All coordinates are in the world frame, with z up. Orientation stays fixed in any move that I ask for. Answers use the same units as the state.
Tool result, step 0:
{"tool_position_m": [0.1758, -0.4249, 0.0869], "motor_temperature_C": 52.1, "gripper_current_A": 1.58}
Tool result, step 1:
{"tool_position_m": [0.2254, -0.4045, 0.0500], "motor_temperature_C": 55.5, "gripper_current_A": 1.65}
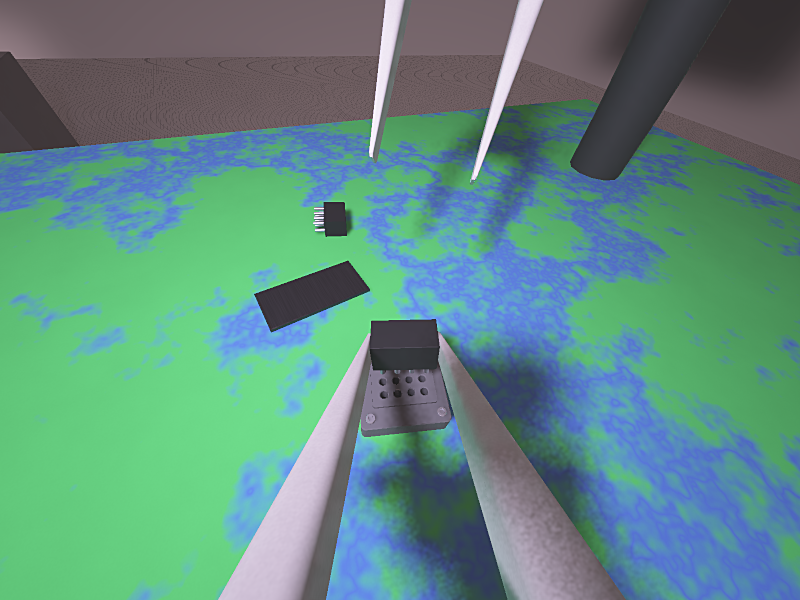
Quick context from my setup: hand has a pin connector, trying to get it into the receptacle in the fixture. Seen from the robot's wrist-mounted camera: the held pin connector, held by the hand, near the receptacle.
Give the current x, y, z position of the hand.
[0.2254, -0.4045, 0.0500]

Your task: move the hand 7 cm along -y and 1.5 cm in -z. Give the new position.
[0.2254, -0.4745, 0.0350]
